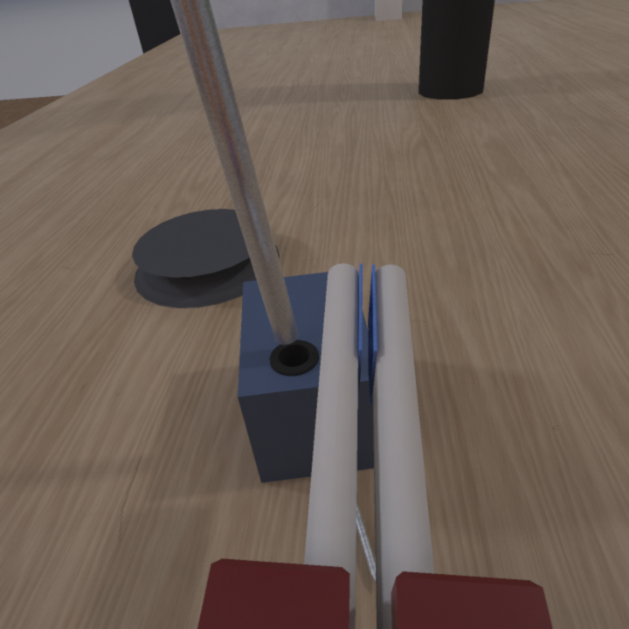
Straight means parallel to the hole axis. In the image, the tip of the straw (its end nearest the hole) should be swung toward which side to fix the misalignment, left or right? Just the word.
left

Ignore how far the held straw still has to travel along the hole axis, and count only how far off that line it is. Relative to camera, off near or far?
Far

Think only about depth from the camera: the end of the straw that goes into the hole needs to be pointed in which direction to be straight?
Away from the camera

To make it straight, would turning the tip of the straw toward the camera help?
No

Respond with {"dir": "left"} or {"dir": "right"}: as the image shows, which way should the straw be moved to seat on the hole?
{"dir": "right"}

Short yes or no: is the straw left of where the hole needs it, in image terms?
Yes
